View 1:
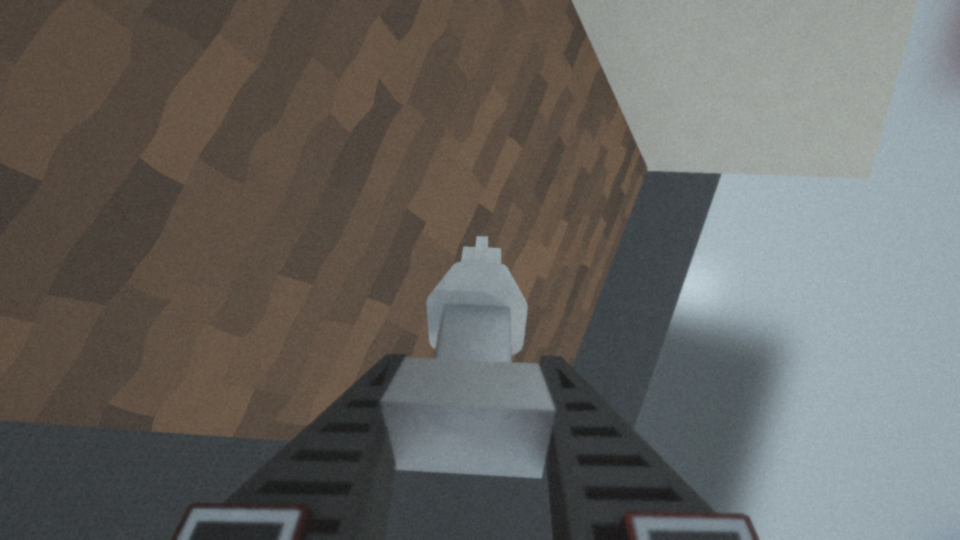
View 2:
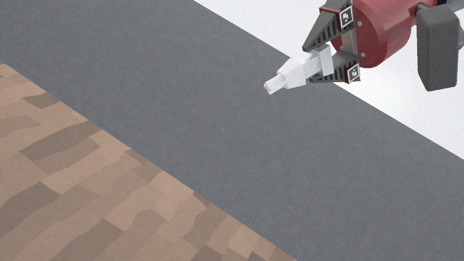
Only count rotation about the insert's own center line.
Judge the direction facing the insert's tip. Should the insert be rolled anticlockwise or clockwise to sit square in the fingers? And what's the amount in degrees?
Clockwise, 1.3°

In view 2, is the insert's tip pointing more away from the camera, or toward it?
Toward
